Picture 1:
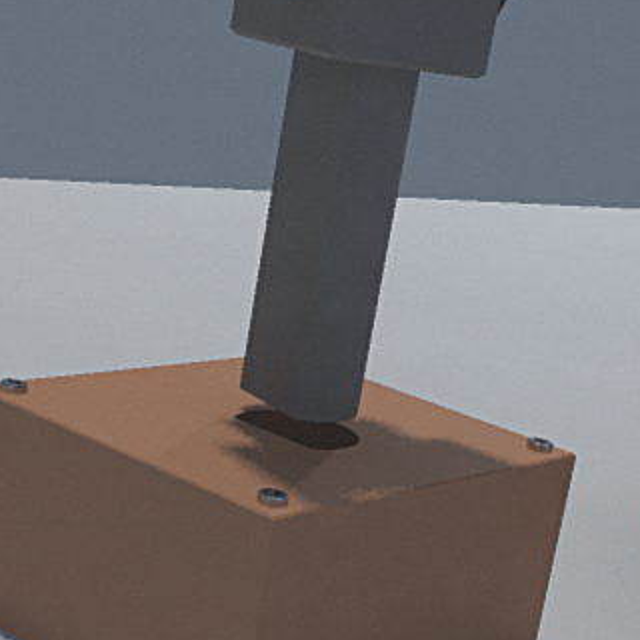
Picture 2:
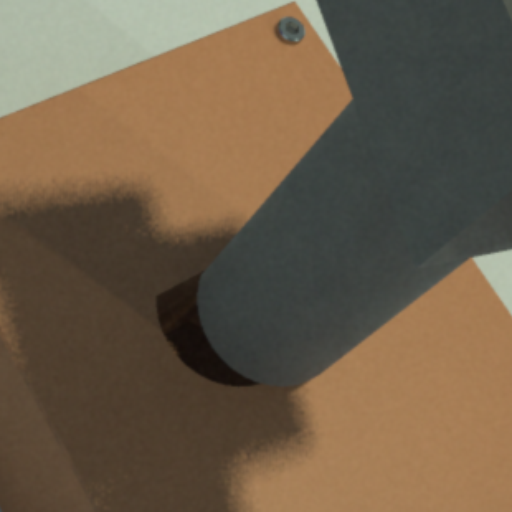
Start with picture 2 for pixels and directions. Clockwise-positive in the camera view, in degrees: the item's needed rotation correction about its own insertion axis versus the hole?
-16.2°
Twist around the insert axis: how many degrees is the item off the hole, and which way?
16.2°, clockwise
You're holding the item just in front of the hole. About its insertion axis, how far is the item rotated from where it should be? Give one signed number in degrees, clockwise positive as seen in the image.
+16.2°
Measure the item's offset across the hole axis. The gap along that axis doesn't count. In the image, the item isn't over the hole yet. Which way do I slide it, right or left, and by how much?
Left, 5.2 mm
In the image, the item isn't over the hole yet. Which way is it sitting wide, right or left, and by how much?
Right, 5.2 mm
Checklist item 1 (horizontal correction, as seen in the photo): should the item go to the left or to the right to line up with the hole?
Left
